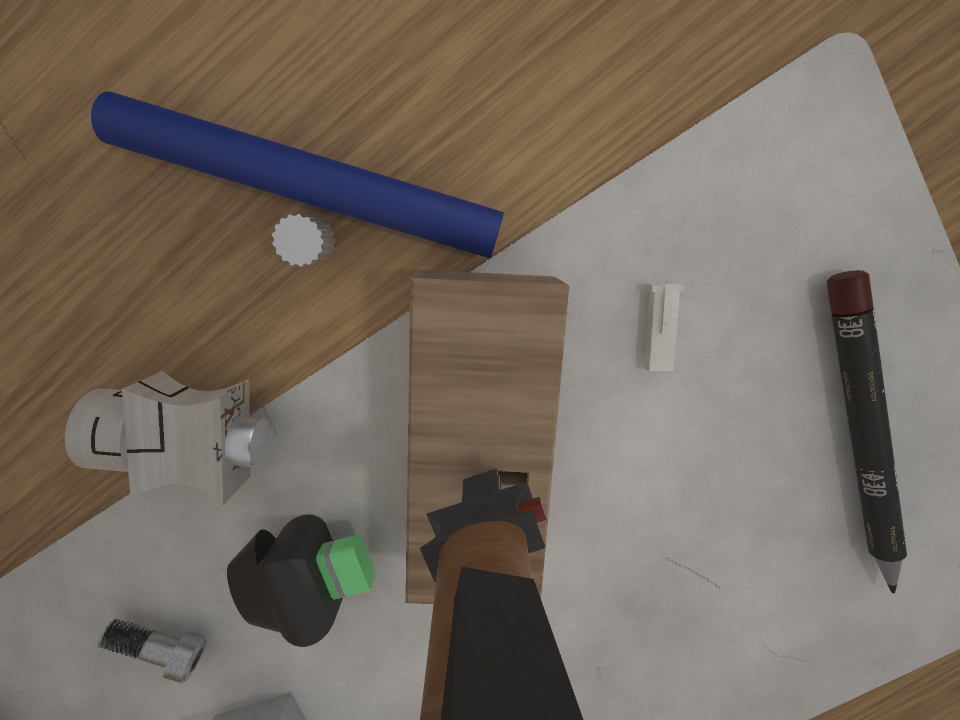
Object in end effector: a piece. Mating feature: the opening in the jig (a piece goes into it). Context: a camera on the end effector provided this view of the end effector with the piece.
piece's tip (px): (482,478)
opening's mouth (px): (508,478)
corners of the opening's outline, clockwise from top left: (489,471), (527,473), (526,486), (488,484)
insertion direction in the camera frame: [0.00, -0.24, 0.97]
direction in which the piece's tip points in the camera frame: [0.00, -0.24, 0.97]
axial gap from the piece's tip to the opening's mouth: 0.9 mm
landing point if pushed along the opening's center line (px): (482,476)
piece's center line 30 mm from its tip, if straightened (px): (482,539)

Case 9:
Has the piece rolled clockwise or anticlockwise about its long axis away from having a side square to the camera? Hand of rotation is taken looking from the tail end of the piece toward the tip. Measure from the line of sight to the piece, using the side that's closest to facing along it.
anticlockwise

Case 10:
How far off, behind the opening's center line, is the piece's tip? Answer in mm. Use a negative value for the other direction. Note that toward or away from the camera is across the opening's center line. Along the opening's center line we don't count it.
-1.1

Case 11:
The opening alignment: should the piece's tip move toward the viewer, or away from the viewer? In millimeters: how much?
away, 1.1 mm

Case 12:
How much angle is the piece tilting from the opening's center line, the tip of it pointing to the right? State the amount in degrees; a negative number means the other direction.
0.0

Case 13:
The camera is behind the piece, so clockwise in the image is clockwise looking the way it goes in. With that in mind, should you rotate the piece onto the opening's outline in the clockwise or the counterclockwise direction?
Rotate it in the clockwise direction.

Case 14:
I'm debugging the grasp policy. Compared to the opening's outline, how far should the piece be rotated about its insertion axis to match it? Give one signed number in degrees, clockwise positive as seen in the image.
22.2°

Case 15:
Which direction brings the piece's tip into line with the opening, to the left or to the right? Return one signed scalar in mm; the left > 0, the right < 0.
-7.4

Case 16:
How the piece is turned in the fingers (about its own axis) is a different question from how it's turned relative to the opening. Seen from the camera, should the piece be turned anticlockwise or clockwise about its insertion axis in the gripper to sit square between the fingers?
Clockwise

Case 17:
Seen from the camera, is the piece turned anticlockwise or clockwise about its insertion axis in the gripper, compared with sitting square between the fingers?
Anticlockwise
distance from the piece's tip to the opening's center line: 7.5 mm
